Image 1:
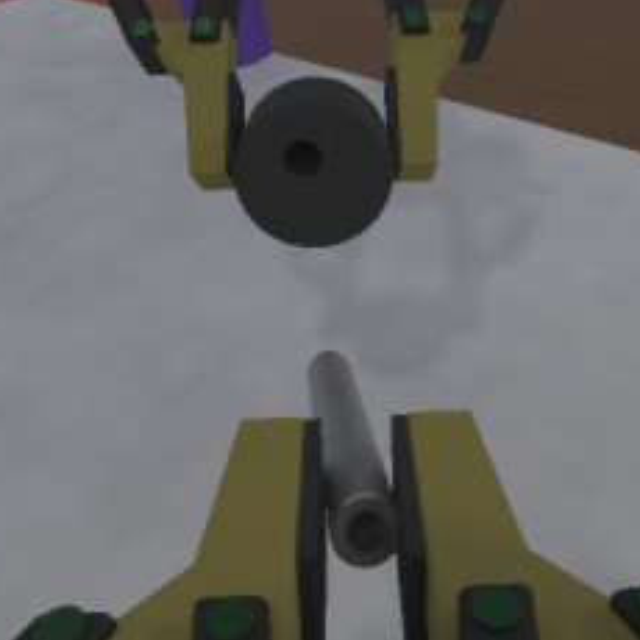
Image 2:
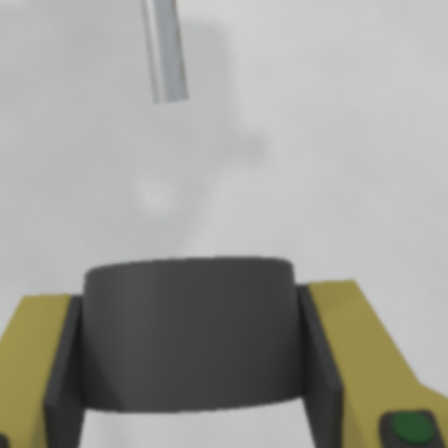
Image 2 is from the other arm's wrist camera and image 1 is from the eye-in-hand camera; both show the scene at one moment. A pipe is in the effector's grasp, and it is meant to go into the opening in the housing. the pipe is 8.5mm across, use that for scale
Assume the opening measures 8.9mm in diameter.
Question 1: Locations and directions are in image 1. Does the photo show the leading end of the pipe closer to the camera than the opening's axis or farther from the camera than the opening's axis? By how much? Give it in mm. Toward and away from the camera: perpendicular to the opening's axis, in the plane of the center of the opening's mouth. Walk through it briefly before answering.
Image 1: tip at (329, 373), opening at (302, 159)
Image 2: tip at (171, 102), opening at (202, 263)
Let g be the gap along the axis, d the offset away from image 1's camera, and s the offset to the right in image 1
s ≈ 7.6 mm
In image 1 it looks 39.6 mm out along the axis: 0.35 g + 0.93 d - 0.05 s = 39.6
In image 2 it looks 36.2 mm out along the axis: 1.0 g - 0.08 d - 0.01 s = 36.2
Solving: g = 38.6 mm, d = 28.5 mm
Answer: Farther, 28.5 mm
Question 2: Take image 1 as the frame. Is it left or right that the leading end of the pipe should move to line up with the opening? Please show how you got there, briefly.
Tip at (329, 373), opening at (302, 159)
Gap along the axis ≈ 38.5 mm
Pushed straight in, it lands at (329, 274)
Its miss has a component of 33.0 px right
Scale that way ≈ 4.36 px/mm
Offset = 33.0 / 4.36 = 7.6 mm
Answer: Left
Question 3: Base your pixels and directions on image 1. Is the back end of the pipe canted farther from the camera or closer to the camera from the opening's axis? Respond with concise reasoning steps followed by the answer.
Tip at (329, 373)
50 mm back along its center line: (356, 489)
If it were straight, that would be at (327, 604)
The difference has a component of 99.1 px closer to the camera
At about 6.26 px/mm, that's 99.1 / 6.26 = 15.8 mm
Its back end leans asin(15.8 / 50) = 18° that way, so its tip points farther from the camera
Answer: Closer
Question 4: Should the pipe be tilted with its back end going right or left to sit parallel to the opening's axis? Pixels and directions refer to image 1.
Left
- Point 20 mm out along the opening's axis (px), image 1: (298, 194)
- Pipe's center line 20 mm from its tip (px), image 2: (160, 18)
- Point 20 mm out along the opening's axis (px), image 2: (197, 147)
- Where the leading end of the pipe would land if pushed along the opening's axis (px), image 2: (176, 276)
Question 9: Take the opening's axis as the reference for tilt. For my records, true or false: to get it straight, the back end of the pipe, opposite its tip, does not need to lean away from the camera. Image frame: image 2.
False
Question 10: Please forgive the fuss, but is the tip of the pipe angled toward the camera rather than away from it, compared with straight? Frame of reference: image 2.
No
